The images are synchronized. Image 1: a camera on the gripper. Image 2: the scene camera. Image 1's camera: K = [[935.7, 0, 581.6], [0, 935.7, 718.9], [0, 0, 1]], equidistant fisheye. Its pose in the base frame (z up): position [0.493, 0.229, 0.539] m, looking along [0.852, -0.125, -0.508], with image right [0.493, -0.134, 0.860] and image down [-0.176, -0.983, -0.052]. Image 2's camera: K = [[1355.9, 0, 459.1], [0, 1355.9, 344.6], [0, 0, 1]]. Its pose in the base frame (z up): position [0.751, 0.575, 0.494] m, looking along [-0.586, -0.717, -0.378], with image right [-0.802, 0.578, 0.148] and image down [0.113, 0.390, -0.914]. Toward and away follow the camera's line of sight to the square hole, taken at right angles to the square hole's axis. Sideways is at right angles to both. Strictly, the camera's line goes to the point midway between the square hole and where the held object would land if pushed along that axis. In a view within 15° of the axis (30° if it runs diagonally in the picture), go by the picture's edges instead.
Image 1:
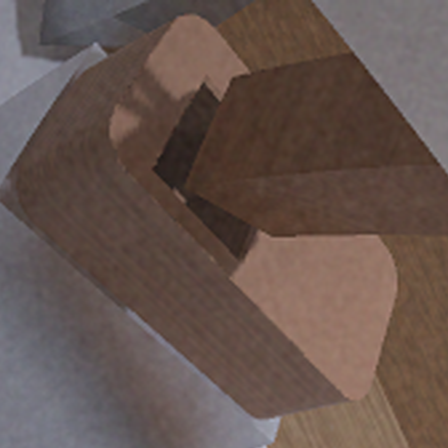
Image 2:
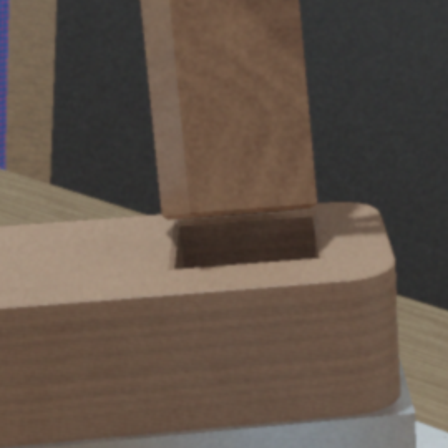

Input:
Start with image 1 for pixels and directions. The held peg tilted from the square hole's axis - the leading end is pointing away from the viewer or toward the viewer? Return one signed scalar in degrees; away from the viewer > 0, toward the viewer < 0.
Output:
16
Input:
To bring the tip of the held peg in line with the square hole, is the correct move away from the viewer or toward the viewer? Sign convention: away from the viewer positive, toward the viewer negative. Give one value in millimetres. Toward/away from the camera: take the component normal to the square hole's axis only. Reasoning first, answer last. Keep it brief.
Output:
Image 1: leading end at (249, 158), square hole at (223, 167)
Image 2: leading end at (238, 214), square hole at (246, 238)
Let g be the gap along the axis, d the offset away from image 1's camera, and s the offset downward in image 1
s ≈ 0.4 mm
In image 1 it looks 5.8 mm out along the axis: 0.8 g + 0.6 d = 5.8
In image 2 it looks 5.2 mm out along the axis: 0.95 g - 0.28 d + 0.17 s = 5.2
Solving: g = 5.9 mm, d = 1.8 mm
Answer: -1.8
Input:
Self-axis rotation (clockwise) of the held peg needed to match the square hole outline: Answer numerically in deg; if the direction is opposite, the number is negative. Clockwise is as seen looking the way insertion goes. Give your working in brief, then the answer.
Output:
Across its leading end, its midline runs from (228, 209) to (270, 110)
Matched to the square hole, that would run from (217, 200) to (280, 119)
So it's rolled about 16° anticlockwise
Answer: 16
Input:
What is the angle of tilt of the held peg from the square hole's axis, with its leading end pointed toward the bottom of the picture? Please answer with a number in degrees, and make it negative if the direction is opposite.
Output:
-9
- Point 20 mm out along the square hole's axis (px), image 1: (297, 138)
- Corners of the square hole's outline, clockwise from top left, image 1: (206, 79), (280, 168), (241, 258), (155, 168)
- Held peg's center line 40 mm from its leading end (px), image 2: (220, 22)
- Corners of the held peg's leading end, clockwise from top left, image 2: (167, 220), (194, 217), (311, 208), (277, 212)
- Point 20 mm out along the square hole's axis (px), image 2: (237, 147)
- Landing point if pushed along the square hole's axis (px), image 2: (240, 241)
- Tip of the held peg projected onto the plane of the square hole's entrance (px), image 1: (228, 167)
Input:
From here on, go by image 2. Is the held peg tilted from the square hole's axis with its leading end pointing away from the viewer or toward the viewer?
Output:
Toward
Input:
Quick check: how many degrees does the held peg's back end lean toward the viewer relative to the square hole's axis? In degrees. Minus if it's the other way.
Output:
-18
